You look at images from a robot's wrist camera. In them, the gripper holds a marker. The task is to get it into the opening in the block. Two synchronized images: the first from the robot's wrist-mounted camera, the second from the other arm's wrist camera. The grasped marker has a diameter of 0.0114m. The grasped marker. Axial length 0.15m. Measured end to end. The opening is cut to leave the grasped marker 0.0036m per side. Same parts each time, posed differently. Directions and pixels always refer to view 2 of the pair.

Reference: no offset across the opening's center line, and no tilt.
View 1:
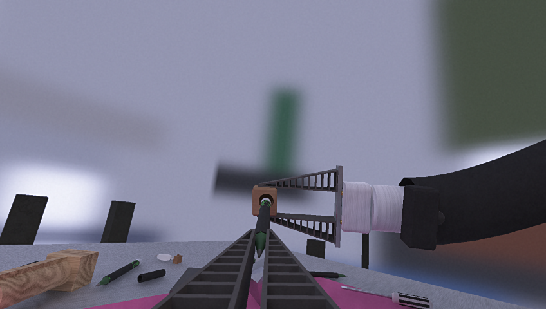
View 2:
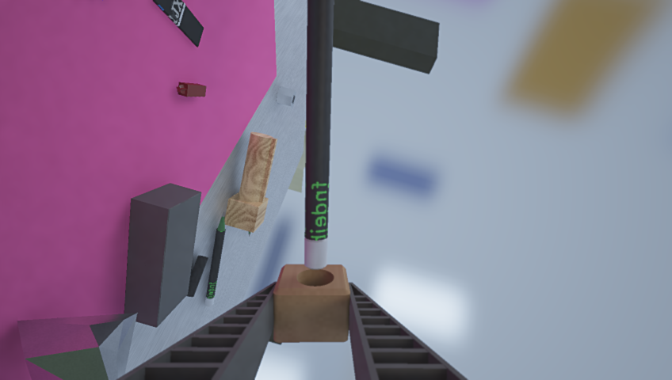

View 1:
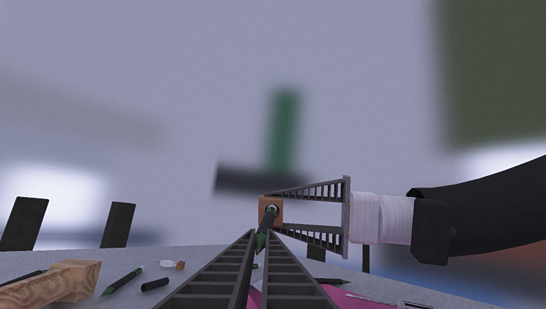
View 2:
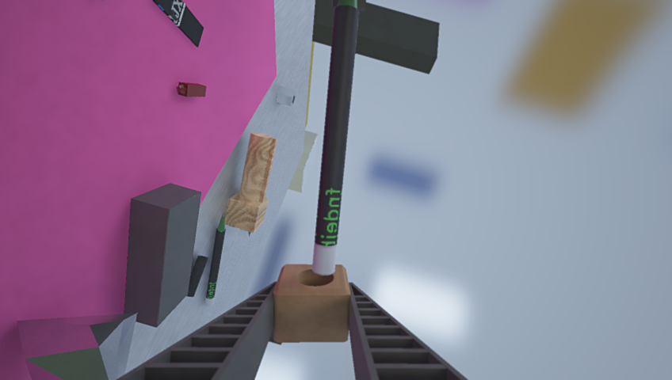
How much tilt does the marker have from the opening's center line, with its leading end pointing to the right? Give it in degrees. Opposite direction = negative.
-4

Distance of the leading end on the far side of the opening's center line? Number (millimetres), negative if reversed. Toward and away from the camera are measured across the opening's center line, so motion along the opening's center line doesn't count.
0

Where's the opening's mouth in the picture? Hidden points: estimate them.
(315, 277)

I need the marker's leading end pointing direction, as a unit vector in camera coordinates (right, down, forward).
[-0.09, 0.99, 0.10]

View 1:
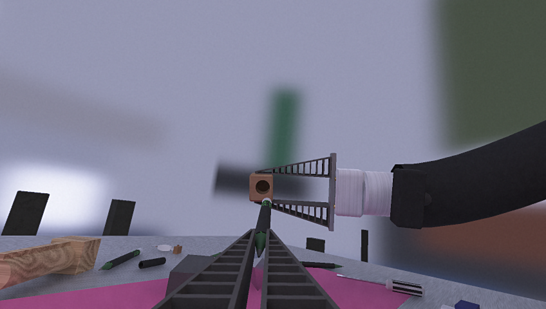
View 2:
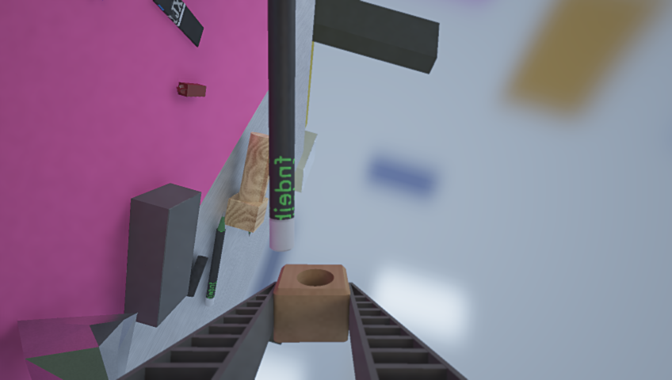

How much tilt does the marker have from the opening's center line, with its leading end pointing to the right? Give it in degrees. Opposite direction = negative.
0

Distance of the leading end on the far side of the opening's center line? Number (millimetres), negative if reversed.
-5

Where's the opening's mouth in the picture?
(315, 277)

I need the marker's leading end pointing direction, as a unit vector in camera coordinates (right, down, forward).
[-0.03, 0.99, 0.15]

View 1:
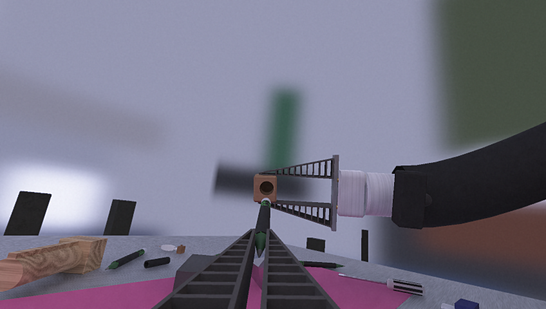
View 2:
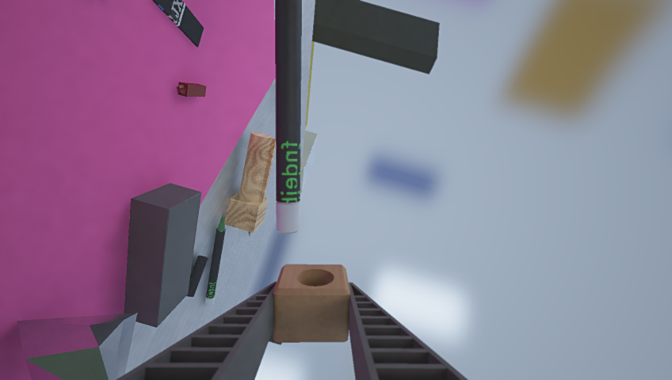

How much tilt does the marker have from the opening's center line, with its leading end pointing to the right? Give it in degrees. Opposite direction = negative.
0

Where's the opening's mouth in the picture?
(315, 277)

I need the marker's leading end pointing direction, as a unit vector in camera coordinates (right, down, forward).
[-0.03, 0.99, 0.16]
